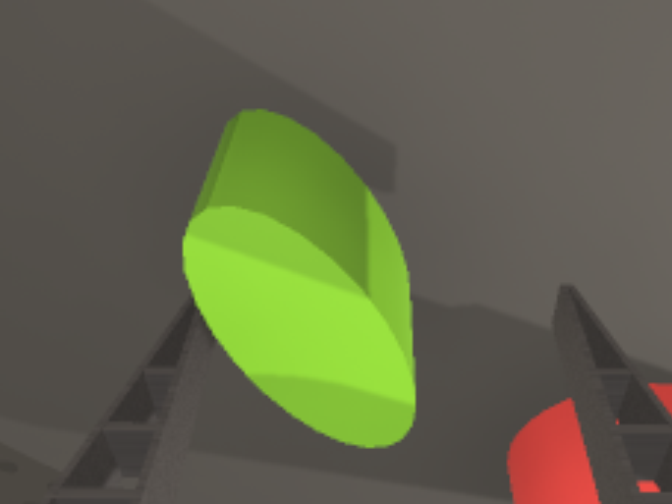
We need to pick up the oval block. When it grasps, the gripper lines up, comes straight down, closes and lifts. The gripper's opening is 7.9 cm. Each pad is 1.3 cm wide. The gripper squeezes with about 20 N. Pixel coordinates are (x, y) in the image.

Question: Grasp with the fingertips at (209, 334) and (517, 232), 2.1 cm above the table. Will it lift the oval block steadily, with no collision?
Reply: Yes.
